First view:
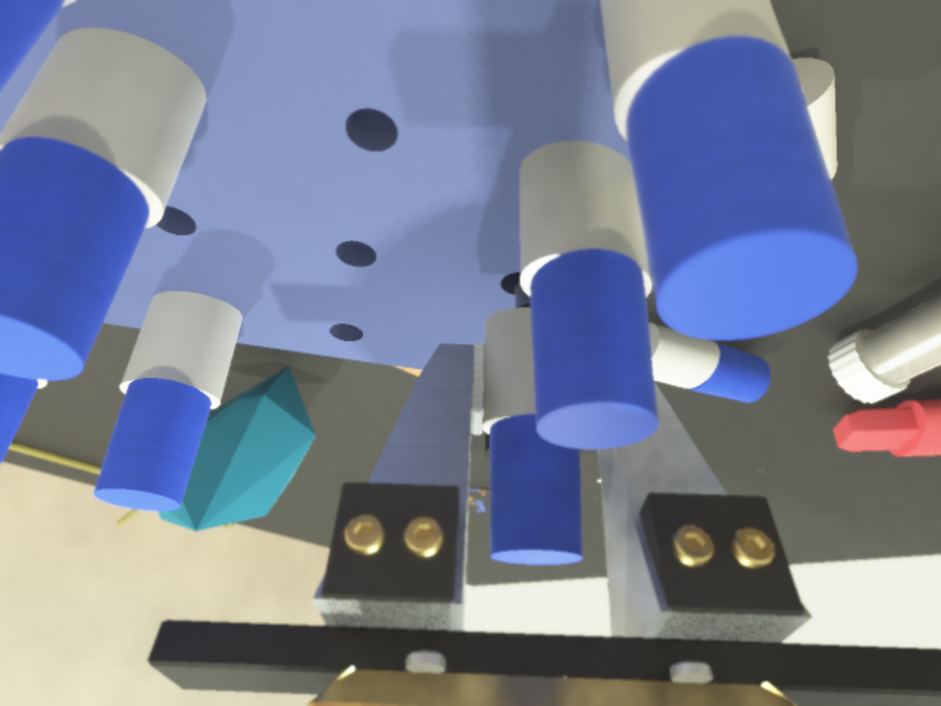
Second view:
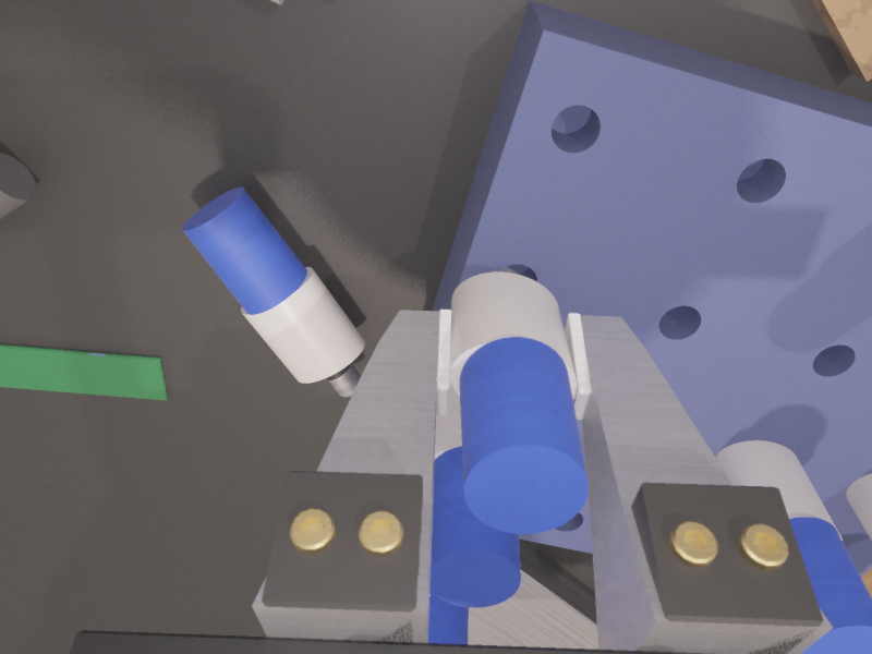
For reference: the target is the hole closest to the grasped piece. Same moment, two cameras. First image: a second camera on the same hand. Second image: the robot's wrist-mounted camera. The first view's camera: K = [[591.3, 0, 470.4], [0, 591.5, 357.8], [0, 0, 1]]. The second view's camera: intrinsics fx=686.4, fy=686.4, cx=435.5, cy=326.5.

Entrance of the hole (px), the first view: (519, 284)
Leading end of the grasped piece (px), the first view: (532, 285)
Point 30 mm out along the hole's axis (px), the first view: (520, 405)
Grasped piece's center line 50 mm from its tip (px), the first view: (535, 509)
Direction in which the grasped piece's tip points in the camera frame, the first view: [0.03, -0.89, 0.45]
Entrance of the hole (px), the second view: (516, 282)
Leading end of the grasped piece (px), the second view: (502, 282)
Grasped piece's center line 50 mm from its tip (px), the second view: (521, 447)
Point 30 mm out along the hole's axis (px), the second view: (528, 373)
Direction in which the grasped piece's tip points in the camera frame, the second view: [0.03, -0.53, 0.85]
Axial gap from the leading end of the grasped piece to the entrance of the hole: 0 mm
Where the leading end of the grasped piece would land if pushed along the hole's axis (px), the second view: (502, 281)
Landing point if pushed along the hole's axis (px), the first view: (532, 284)

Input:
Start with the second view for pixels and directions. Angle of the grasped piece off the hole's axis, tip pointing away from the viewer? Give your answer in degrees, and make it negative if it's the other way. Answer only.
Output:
2.6

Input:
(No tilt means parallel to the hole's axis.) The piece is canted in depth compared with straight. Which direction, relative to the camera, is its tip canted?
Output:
Away from the camera

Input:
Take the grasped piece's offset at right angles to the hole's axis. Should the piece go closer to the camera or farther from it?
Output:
Farther
